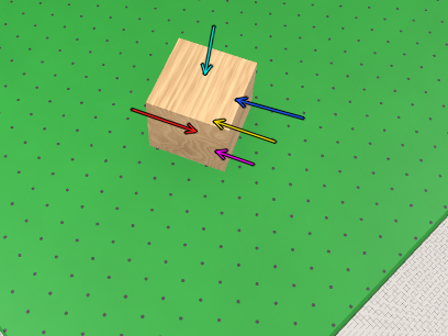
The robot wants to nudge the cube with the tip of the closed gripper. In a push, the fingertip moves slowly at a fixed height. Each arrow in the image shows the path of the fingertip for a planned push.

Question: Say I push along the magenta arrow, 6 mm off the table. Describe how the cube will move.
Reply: It slides, and turns clockwise by about 25° (seen from above).
